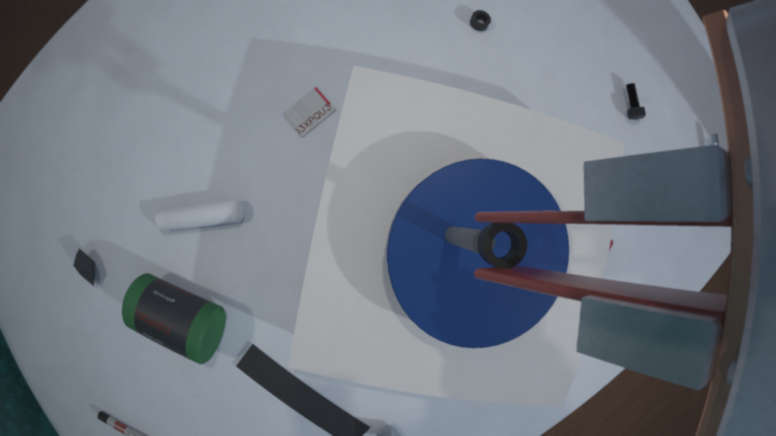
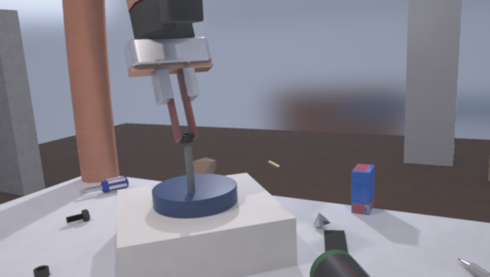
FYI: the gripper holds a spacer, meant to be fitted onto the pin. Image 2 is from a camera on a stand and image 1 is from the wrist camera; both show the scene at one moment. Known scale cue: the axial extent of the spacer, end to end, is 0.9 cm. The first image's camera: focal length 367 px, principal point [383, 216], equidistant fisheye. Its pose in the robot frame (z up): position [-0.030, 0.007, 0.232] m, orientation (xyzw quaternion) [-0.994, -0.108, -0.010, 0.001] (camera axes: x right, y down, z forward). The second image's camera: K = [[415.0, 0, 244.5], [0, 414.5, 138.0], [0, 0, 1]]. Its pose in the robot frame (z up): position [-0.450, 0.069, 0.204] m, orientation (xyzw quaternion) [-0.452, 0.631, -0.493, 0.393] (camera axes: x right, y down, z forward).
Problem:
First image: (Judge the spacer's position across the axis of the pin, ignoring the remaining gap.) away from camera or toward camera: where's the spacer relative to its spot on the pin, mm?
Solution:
away from camera, 4.0 mm
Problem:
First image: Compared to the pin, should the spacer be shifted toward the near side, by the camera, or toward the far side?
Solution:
Toward the near side, 4.0 mm.
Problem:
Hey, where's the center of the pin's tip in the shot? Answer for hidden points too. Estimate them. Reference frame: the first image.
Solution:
[483, 242]
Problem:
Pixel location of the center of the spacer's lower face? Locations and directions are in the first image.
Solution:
[498, 243]
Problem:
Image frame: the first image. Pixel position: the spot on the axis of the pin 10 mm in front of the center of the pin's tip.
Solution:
[492, 244]
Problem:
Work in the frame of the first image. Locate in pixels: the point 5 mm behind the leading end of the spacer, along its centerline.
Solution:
[502, 244]
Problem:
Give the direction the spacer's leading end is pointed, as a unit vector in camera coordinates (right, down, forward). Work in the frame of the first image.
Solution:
[0.03, 0.02, 1.00]
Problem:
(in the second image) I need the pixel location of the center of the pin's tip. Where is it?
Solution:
[187, 146]
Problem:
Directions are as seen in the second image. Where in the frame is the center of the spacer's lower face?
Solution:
[186, 141]
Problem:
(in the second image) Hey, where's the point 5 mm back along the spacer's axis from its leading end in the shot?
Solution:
[186, 137]
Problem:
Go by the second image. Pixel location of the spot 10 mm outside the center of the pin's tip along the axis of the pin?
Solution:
[187, 137]
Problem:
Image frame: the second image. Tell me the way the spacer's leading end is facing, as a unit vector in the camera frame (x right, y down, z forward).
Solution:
[0.04, 0.97, 0.25]
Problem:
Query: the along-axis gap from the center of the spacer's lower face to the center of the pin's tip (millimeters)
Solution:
4.7 mm
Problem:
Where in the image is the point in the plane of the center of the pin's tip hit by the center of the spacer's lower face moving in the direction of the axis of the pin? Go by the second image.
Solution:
[186, 145]
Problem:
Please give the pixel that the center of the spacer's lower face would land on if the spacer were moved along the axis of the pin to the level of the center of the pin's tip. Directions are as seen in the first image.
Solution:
[494, 243]
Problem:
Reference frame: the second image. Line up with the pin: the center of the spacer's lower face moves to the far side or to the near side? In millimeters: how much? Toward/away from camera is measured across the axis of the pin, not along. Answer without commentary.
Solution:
Near side, 3.9 mm
